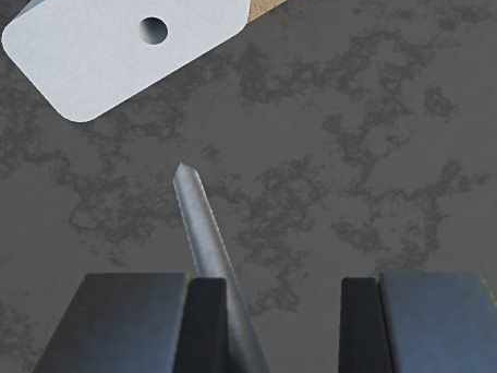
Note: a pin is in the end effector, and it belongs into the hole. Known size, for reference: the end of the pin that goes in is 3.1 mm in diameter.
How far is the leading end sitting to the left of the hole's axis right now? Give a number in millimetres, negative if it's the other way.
-9.7
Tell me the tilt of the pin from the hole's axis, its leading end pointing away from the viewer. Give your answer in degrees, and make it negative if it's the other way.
17.6
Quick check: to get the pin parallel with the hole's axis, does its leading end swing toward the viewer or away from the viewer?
toward
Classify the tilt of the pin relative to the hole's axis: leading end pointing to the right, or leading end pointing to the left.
left
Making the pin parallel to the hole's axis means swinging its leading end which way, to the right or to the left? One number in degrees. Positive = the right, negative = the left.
10.9
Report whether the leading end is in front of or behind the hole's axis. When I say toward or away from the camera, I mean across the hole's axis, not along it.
behind
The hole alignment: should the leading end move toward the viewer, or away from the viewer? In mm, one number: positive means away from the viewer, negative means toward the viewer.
-5.8
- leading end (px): (181, 164)
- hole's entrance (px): (152, 30)
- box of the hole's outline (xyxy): [137, 17, 167, 44]
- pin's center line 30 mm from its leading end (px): (226, 307)
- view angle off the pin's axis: 24.1 deg
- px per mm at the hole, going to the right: 6.6
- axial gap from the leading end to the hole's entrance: 21.4 mm
